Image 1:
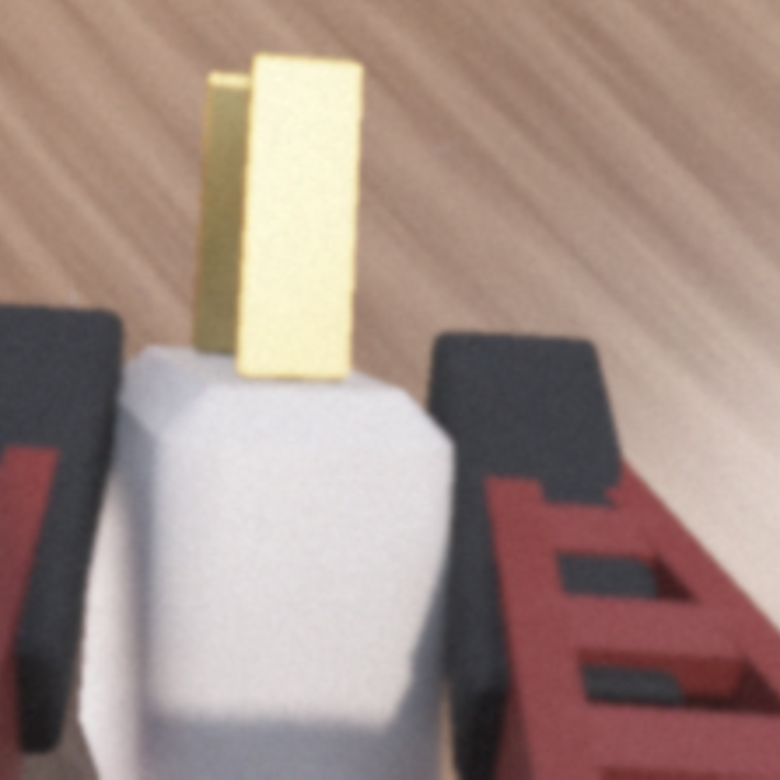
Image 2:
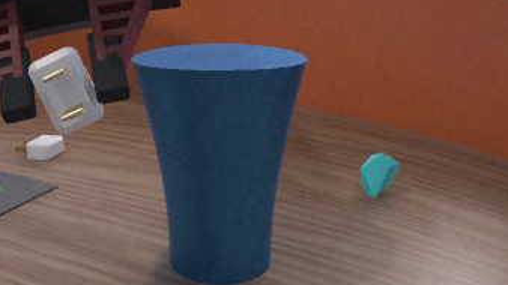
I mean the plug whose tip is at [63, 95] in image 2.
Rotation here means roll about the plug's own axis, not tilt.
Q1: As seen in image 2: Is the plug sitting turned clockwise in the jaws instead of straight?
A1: no
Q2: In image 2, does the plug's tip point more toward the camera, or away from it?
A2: toward
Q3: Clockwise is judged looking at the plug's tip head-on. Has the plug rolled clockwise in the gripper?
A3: no
